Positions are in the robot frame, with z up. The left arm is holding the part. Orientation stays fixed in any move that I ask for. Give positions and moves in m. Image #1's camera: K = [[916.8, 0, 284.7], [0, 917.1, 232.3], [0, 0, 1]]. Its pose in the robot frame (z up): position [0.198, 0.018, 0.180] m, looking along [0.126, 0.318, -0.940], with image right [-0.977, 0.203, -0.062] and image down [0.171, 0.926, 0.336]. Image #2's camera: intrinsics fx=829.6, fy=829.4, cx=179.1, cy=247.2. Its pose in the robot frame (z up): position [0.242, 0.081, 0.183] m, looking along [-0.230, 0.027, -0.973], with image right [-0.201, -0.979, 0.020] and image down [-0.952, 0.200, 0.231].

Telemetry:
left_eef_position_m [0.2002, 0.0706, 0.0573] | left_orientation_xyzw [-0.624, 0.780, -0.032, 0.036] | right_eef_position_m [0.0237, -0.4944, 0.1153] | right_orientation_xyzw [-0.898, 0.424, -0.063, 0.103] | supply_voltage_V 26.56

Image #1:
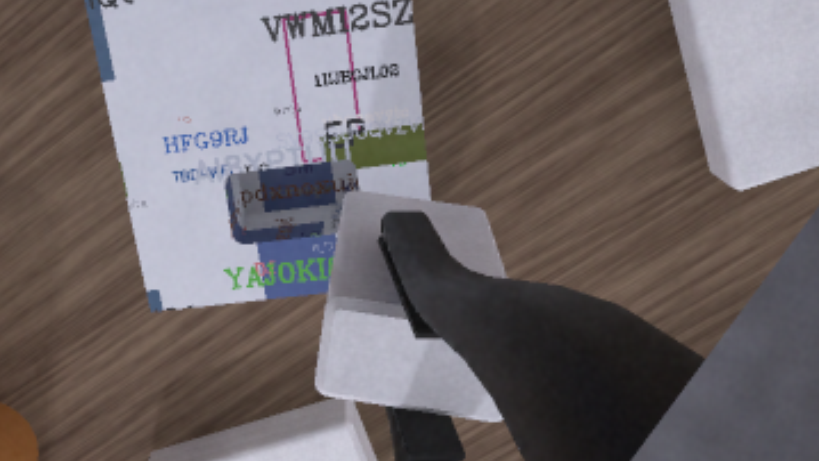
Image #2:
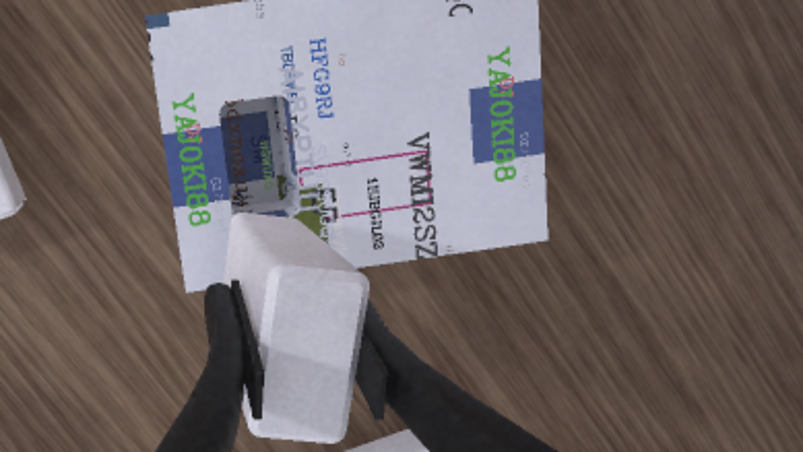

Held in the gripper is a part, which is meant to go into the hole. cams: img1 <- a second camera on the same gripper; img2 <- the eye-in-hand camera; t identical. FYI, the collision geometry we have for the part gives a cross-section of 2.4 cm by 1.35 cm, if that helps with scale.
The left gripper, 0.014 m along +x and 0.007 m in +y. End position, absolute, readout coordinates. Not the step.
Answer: [0.2142, 0.0776, 0.0573]
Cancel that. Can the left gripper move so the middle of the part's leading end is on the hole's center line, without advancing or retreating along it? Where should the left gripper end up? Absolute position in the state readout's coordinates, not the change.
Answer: [0.2200, 0.0652, 0.0573]
